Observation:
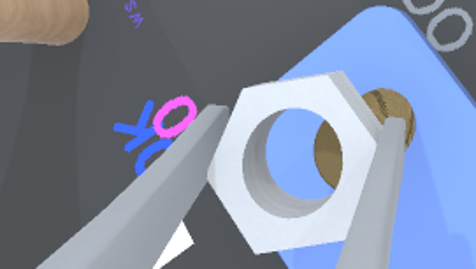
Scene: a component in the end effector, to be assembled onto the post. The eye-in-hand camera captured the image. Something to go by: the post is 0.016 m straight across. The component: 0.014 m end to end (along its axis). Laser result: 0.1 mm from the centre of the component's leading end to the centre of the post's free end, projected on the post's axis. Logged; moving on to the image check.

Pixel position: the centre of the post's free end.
(354, 149)
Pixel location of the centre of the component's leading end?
(311, 149)
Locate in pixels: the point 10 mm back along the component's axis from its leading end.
(297, 158)
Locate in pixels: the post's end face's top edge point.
(355, 107)
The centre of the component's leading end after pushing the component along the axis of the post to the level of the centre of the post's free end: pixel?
(311, 149)
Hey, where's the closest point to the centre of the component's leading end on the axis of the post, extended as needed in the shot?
(354, 149)
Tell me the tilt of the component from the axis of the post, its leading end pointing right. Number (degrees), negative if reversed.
0.0
